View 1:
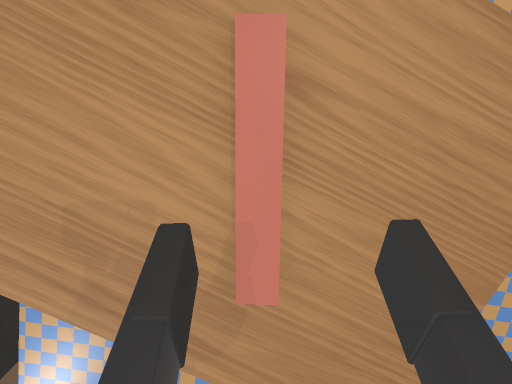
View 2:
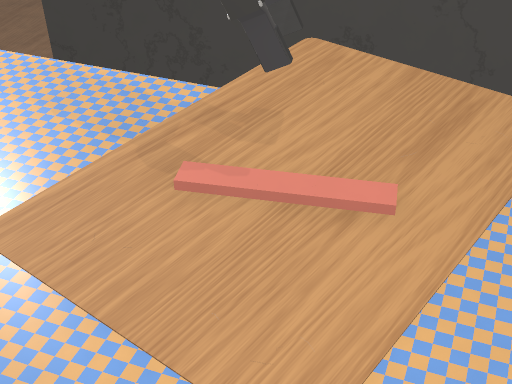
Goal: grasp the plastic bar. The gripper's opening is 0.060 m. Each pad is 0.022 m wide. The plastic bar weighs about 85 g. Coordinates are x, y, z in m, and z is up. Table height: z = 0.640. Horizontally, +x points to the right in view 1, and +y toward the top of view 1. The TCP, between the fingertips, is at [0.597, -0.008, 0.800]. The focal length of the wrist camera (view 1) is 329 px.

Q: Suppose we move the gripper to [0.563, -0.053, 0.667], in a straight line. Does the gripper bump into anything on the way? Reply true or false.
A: false
